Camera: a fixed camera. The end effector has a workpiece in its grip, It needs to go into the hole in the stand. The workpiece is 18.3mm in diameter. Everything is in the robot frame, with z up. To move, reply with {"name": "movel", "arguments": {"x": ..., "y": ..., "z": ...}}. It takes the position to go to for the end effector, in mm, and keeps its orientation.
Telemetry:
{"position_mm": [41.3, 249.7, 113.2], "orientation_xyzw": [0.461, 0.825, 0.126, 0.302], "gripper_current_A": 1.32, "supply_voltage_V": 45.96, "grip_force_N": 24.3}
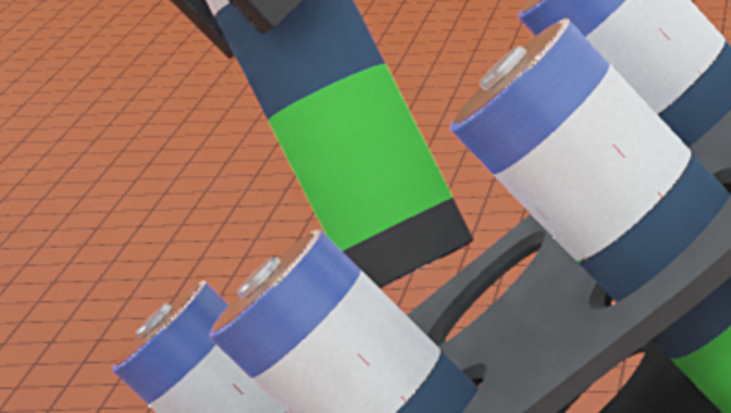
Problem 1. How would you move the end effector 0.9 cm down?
{"name": "movel", "arguments": {"x": 41.3, "y": 249.7, "z": 104.2}}
